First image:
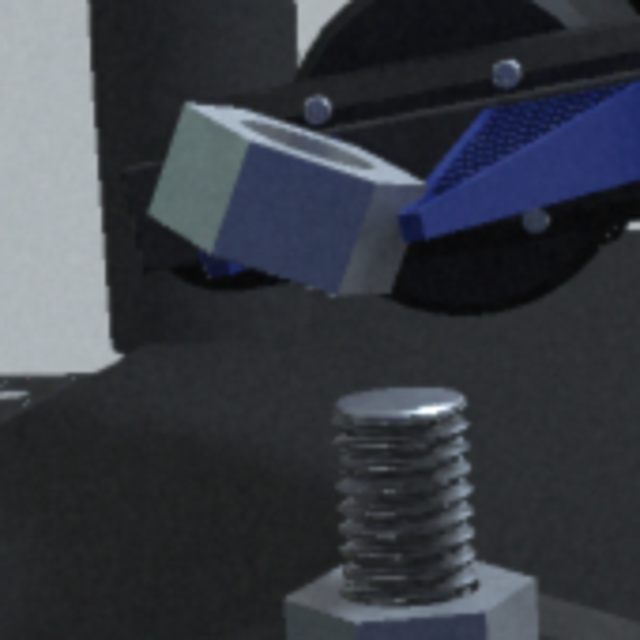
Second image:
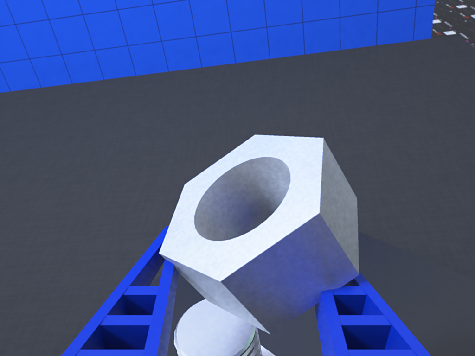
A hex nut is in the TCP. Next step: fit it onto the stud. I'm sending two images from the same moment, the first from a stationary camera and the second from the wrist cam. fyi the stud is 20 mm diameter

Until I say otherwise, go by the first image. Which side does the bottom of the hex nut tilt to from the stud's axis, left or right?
left
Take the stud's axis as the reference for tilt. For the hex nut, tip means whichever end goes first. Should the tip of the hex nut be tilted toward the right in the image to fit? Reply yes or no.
yes
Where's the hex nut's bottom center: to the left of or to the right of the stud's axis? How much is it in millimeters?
left, 17.3 mm
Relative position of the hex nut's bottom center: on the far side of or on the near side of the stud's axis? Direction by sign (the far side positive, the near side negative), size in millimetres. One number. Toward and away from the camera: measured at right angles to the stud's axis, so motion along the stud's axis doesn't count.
+3.9
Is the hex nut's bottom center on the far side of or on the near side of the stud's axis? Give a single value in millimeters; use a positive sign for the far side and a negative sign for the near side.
+3.9
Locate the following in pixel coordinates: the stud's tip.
(398, 399)
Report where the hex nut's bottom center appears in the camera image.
(269, 255)
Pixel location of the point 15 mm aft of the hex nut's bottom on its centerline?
(302, 157)
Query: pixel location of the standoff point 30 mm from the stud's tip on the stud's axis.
(385, 193)
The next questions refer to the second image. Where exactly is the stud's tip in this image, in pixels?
(214, 327)
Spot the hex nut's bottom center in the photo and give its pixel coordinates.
(282, 250)
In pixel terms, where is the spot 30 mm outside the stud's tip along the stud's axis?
(189, 230)
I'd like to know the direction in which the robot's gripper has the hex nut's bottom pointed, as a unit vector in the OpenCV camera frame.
[0.51, 0.68, 0.53]
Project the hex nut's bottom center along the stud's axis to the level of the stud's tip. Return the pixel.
(290, 319)
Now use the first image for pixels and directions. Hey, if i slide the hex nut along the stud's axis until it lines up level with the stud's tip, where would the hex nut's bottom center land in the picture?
(279, 402)
